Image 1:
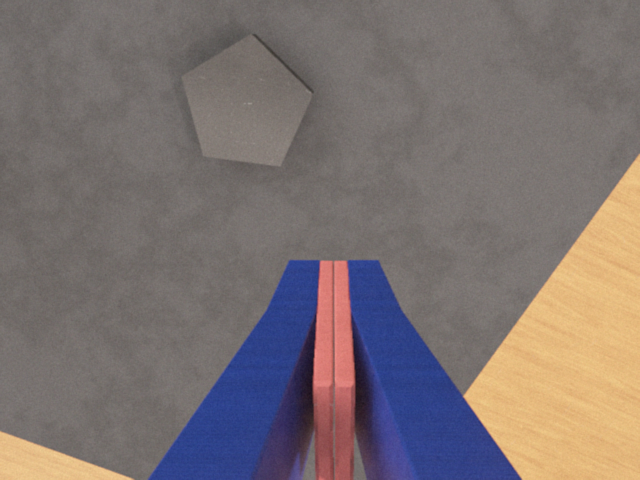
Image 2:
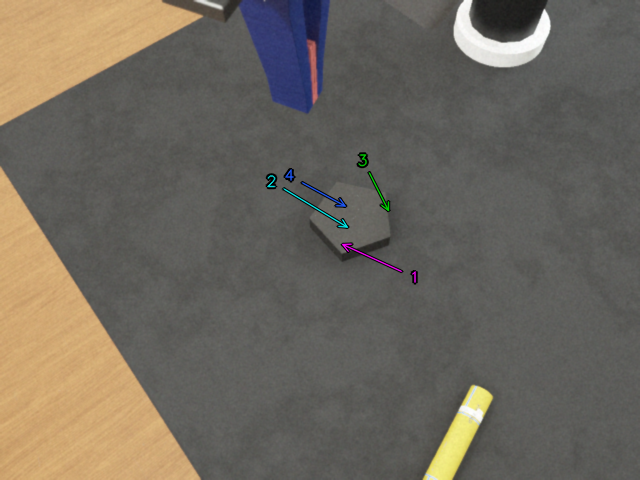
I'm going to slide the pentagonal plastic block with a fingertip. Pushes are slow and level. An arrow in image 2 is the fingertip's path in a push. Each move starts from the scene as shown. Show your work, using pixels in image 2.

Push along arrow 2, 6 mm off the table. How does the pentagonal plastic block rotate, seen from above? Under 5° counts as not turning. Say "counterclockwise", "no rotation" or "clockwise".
Center of mass: (352, 220)
Path: (283, 188) to (347, 227)
Looking along the push, its line passes 7 mm right of the center of mass.
Pushing on the right turns it counterclockwise.
Answer: counterclockwise

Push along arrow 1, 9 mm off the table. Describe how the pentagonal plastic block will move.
Center of mass: (352, 220)
Path: (401, 271) to (342, 244)
Looking along the push, its line passes 24 mm left of the center of mass.
Pushing on the left turns it clockwise.
Answer: It slides, and turns clockwise by about 30° (seen from above).
